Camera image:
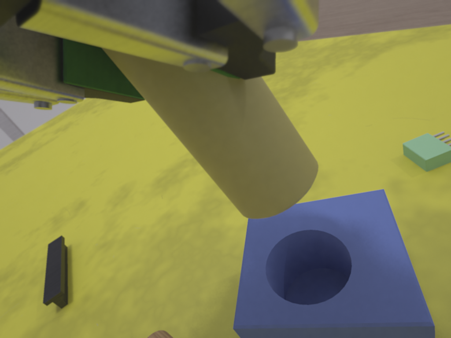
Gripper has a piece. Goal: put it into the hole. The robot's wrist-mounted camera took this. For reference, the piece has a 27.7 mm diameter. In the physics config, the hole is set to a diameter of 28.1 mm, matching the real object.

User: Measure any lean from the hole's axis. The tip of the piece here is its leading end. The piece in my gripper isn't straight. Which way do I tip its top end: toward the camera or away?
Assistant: Toward the camera.

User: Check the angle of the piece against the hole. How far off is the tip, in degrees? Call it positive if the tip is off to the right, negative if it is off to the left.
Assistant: +13°

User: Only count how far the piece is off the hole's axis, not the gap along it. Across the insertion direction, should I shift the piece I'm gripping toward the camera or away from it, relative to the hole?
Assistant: I should shift it toward the camera.

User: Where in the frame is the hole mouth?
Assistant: (306, 263)

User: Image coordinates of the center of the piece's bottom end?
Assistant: (279, 188)

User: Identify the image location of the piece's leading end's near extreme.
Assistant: (286, 210)

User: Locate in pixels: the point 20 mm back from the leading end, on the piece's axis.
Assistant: (241, 138)

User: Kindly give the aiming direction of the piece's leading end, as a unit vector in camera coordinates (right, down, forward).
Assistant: [0.59, 0.73, 0.33]

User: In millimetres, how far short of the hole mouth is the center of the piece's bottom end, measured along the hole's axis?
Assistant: 27 mm

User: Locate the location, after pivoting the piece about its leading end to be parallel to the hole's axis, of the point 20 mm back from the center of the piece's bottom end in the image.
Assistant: (257, 135)

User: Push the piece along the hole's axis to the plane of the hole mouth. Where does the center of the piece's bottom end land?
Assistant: (301, 243)

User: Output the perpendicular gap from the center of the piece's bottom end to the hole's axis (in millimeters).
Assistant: 9
